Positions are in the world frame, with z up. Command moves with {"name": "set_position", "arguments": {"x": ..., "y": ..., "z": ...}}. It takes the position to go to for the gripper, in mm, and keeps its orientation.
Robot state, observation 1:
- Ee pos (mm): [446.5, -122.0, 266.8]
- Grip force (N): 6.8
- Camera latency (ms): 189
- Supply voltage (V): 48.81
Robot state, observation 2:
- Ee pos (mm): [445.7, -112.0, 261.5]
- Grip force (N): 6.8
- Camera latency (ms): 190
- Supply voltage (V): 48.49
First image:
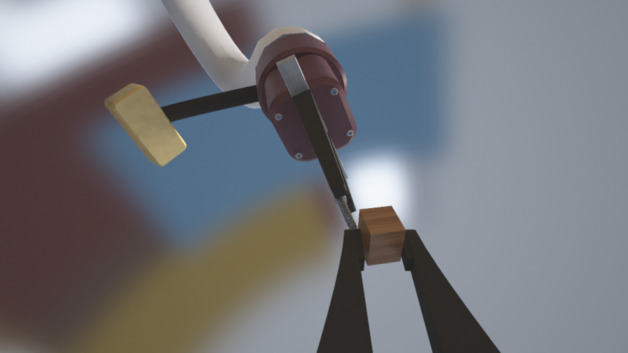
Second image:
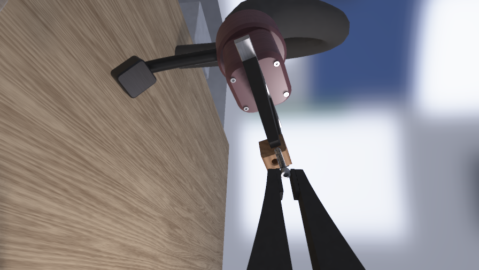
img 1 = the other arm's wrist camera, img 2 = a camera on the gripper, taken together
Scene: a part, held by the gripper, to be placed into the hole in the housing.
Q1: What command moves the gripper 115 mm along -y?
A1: {"name": "set_position", "arguments": {"x": 445.7, "y": -227.0, "z": 261.5}}
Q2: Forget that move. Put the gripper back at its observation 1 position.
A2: {"name": "set_position", "arguments": {"x": 446.5, "y": -122.0, "z": 266.8}}
